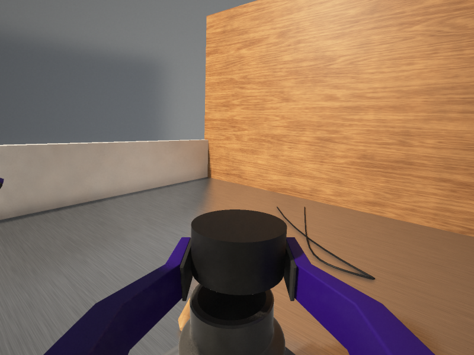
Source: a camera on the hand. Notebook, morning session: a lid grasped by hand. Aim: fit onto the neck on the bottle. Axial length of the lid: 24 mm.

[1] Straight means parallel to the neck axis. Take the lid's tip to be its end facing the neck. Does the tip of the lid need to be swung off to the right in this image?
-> Yes.
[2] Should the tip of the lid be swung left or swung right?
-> It should be swung right.
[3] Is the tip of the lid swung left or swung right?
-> It's swung left.
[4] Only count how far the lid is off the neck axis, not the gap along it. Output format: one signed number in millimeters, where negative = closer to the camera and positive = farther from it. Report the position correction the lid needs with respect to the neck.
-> -1
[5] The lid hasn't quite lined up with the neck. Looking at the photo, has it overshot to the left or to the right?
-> It has overshot to the right.
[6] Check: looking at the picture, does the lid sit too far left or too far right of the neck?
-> Too far right
